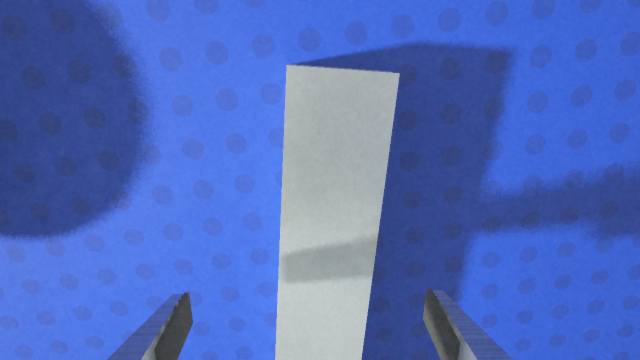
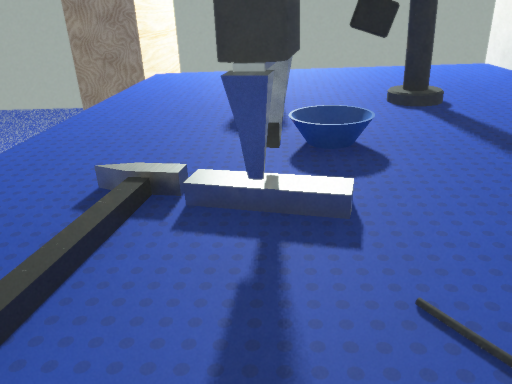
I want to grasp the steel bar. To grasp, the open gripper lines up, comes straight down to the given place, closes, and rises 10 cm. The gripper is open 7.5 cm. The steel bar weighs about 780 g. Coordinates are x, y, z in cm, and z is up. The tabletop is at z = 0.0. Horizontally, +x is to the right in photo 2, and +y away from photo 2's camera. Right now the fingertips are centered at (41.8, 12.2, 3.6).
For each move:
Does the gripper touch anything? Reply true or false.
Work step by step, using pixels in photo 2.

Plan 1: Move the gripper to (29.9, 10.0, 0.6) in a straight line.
Path of the gripper's tip: (265, 161) to (123, 210)
Height above the table: 3.6 cm to 0.6 cm
After 6.3 cm, a finger hits the steel bar at (203, 169).
Answer: true
